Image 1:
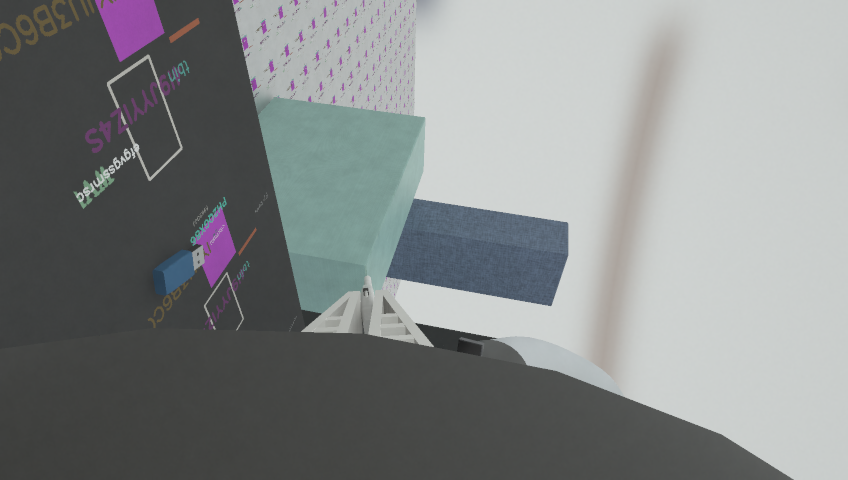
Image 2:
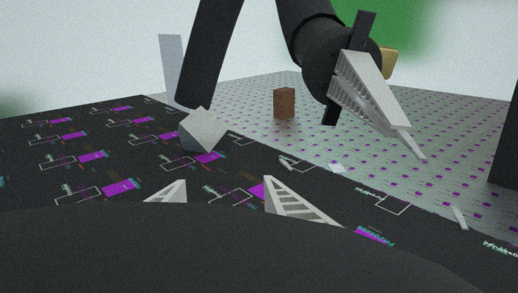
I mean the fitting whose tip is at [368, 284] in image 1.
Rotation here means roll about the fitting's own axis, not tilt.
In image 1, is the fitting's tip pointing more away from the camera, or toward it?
away
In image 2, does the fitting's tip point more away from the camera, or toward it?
toward
